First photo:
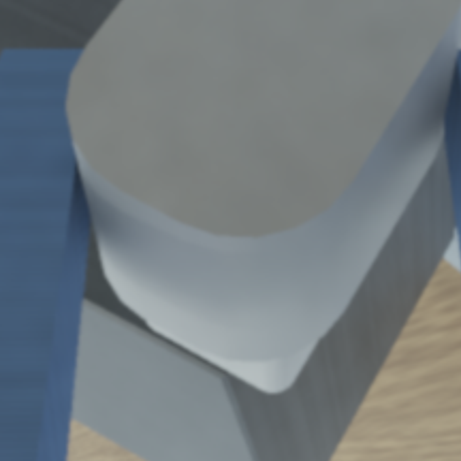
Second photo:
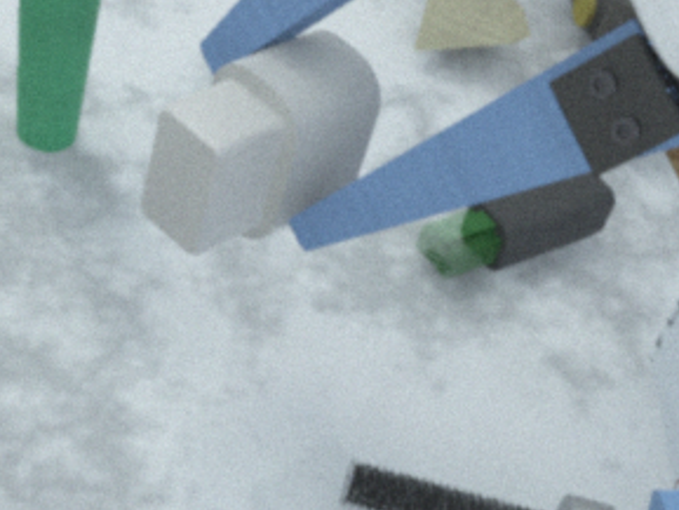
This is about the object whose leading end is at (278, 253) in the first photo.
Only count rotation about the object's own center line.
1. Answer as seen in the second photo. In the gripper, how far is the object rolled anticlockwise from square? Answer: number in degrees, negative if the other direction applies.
31

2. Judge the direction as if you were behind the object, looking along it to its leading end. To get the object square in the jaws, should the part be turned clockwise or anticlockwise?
anticlockwise

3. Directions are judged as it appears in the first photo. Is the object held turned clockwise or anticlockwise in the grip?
clockwise

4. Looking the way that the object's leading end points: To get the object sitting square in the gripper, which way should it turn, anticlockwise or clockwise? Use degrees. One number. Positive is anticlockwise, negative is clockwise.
31
